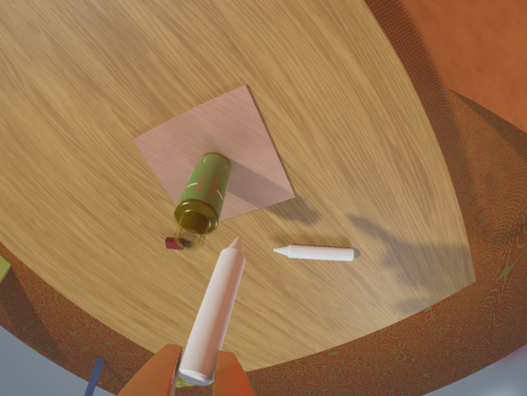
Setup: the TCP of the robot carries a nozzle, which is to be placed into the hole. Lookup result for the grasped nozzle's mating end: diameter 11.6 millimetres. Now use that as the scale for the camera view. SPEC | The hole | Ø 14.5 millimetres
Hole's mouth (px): (188, 240)
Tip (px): (239, 237)
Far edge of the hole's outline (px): (187, 247)
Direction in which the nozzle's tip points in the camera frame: [0.15, -0.52, 0.84]
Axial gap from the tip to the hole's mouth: 2.6 mm
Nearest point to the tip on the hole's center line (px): (187, 242)
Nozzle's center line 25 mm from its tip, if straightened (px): (235, 268)
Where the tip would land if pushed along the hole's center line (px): (239, 235)
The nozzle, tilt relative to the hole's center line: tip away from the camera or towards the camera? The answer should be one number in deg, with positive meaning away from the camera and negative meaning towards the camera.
1
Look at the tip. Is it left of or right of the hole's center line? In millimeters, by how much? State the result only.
31.0 mm right
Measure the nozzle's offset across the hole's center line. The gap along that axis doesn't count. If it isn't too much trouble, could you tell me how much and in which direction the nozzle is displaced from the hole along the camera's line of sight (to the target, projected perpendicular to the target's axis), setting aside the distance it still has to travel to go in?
15.4 mm toward the camera
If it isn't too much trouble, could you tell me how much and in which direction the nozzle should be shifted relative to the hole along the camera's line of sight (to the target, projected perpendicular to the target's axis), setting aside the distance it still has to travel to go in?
15.4 mm away from the camera
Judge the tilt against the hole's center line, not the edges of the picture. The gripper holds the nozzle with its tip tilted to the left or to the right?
The tip is tilted to the right.
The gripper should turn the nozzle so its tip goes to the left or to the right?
So the tip goes to the left.
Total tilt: 7 deg
